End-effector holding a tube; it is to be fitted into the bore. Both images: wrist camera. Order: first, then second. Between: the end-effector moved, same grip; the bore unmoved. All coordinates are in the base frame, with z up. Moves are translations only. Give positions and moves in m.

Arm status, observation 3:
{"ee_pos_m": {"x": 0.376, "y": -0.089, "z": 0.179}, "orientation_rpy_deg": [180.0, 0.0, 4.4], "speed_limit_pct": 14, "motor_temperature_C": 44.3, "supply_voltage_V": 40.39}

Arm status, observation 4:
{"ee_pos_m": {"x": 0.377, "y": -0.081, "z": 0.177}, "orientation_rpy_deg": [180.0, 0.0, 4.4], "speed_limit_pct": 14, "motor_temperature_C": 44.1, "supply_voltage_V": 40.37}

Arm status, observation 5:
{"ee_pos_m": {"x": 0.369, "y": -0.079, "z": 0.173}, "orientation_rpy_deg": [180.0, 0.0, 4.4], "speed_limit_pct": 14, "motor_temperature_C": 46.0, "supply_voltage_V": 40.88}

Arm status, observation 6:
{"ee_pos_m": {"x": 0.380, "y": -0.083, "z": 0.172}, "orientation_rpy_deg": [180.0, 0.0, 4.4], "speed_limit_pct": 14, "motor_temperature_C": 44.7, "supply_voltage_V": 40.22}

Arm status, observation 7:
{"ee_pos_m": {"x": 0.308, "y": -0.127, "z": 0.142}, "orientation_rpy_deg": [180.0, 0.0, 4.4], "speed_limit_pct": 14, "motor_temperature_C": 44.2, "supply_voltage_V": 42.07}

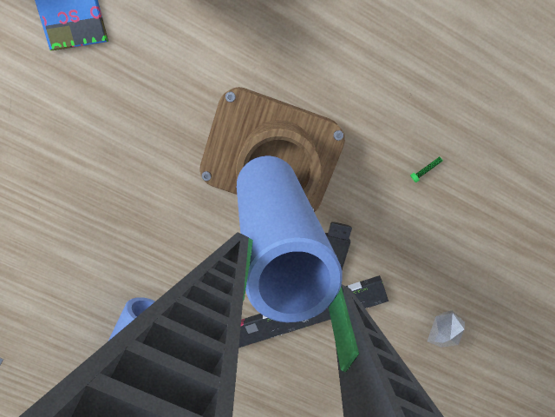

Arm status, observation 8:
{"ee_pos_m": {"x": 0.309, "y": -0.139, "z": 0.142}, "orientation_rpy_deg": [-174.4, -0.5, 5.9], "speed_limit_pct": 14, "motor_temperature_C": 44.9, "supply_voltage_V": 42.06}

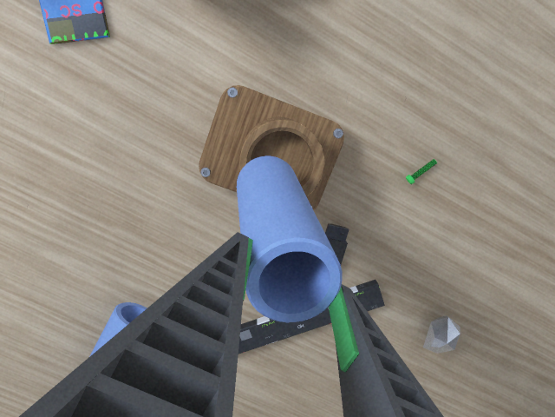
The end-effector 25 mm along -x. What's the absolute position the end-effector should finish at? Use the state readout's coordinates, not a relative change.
{"x": 0.284, "y": -0.139, "z": 0.142}

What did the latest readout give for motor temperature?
44.9 C

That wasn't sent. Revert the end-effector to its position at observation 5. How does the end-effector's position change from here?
{"x": 0.060, "y": 0.060, "z": 0.031}
